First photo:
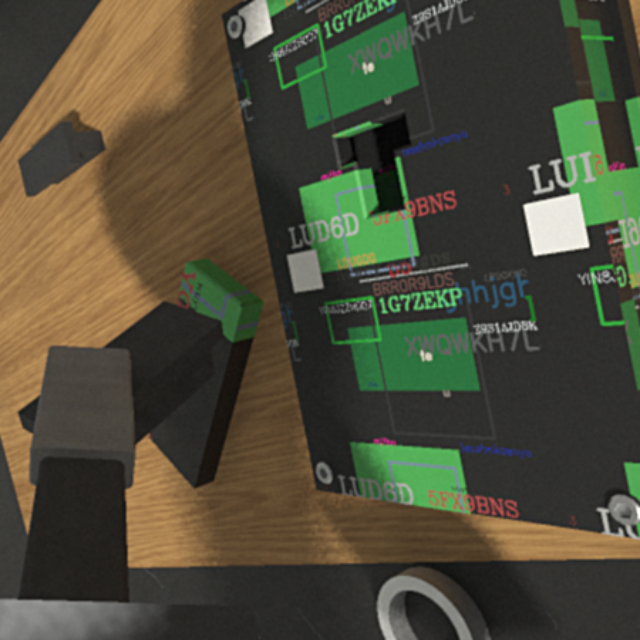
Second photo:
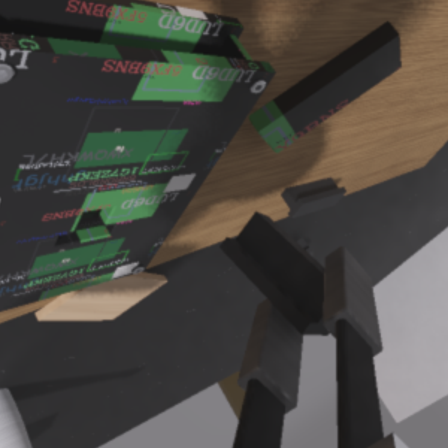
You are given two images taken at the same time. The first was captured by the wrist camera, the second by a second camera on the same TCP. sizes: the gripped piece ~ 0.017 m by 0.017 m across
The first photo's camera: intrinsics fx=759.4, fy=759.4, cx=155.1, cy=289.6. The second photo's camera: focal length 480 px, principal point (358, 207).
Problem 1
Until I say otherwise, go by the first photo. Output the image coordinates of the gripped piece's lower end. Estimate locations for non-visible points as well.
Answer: (196, 340)
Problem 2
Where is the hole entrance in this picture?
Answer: (375, 168)
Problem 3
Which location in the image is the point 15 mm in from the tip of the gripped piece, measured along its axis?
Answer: (154, 376)
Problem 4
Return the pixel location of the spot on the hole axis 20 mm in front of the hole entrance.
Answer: (311, 175)
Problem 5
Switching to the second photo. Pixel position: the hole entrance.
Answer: (91, 226)
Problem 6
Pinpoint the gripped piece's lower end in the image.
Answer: (248, 232)
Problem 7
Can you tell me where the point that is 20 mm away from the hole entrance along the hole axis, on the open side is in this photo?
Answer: (116, 272)
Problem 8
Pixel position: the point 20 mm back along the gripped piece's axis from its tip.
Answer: (282, 266)
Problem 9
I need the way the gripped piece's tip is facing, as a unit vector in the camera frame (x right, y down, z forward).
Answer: [-0.69, -0.54, 0.48]
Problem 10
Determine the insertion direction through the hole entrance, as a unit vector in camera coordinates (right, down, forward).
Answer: [-0.56, -0.79, 0.25]
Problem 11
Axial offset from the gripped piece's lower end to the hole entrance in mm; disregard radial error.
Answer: 32.3 mm
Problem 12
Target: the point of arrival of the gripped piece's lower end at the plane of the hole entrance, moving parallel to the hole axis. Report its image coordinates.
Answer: (205, 163)
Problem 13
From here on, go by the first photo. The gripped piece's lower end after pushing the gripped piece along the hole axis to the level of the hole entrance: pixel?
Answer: (296, 315)
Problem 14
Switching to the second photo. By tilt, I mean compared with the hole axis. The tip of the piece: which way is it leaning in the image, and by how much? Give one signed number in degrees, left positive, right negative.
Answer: 8°
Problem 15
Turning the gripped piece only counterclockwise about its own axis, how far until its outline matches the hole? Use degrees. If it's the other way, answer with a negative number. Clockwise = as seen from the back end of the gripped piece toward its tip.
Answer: +25
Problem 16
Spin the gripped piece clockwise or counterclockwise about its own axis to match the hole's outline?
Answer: Counterclockwise
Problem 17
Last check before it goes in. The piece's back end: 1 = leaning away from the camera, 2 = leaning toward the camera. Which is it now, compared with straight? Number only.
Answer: 2
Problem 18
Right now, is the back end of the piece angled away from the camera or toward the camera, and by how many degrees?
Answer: Toward the camera, 19 degrees
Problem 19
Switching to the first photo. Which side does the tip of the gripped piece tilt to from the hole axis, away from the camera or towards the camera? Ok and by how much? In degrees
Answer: 5° away
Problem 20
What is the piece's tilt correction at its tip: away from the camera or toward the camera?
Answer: The tip needs 5° toward the camera.
